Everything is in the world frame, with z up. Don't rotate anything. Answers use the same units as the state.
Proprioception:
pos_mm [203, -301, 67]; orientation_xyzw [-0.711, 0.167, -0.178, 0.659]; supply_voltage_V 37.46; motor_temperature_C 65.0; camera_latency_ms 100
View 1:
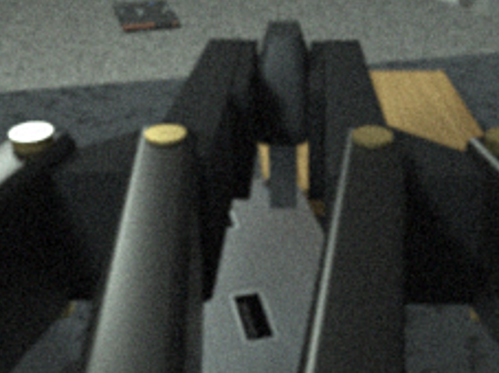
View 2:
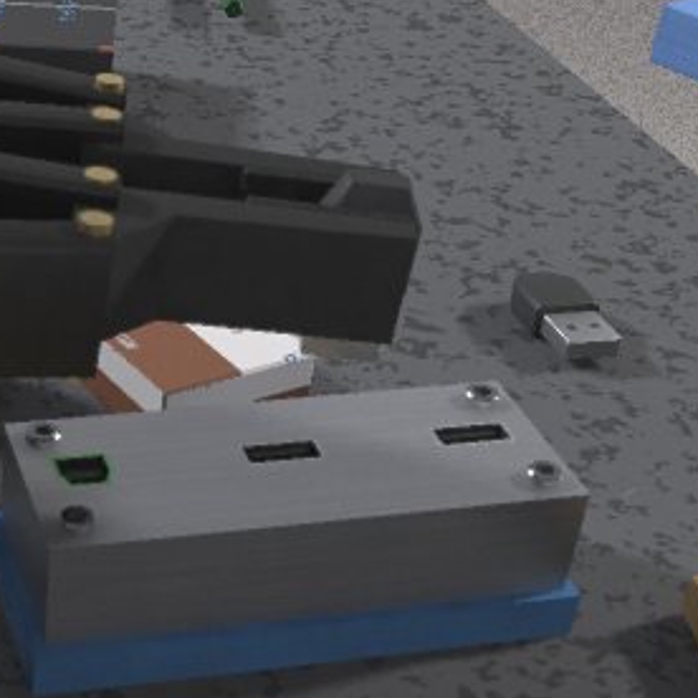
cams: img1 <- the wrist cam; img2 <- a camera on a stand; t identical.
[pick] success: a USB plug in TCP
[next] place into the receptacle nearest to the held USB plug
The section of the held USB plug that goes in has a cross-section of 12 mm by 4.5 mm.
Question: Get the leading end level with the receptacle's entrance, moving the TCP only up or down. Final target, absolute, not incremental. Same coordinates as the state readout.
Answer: [203, -301, 45]
